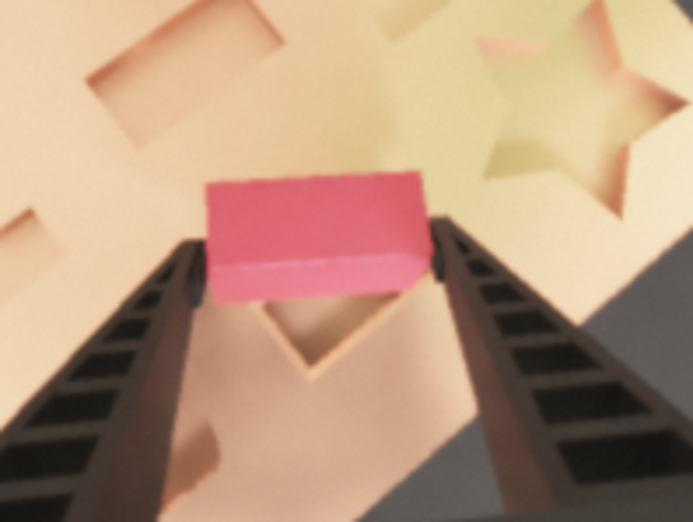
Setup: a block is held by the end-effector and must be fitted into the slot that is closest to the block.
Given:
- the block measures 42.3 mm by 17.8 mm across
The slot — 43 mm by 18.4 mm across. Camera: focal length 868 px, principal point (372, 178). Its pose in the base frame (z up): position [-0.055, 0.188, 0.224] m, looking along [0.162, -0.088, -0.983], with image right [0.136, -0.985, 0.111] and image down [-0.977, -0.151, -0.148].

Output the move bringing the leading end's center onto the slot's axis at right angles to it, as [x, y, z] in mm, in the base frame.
[-2.6, -11.9, 0.0]
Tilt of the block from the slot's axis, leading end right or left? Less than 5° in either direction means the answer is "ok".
ok
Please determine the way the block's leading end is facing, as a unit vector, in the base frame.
[-0.23, -0.02, -0.97]
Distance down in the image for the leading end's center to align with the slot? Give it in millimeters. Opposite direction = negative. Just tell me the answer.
+4.2
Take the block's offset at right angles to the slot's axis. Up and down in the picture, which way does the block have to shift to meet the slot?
Down
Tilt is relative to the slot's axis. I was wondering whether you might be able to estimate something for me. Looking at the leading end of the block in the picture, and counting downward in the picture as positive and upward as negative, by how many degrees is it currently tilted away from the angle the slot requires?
+13°
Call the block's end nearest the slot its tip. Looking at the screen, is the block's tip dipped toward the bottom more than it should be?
Yes
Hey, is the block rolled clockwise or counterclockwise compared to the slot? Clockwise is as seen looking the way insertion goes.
clockwise
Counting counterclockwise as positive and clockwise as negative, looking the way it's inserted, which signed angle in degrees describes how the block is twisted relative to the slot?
-34°
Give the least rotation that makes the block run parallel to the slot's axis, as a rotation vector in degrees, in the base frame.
[1, -13, 0]
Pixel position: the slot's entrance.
(358, 279)
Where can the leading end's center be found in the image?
(311, 258)
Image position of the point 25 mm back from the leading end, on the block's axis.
(318, 221)
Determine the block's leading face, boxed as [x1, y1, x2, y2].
[215, 216, 407, 302]
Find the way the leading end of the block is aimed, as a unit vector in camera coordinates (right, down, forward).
[-0.12, 0.37, 0.92]
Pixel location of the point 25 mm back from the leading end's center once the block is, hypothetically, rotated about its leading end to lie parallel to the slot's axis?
(317, 250)
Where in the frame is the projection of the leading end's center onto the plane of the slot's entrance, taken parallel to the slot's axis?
(309, 260)
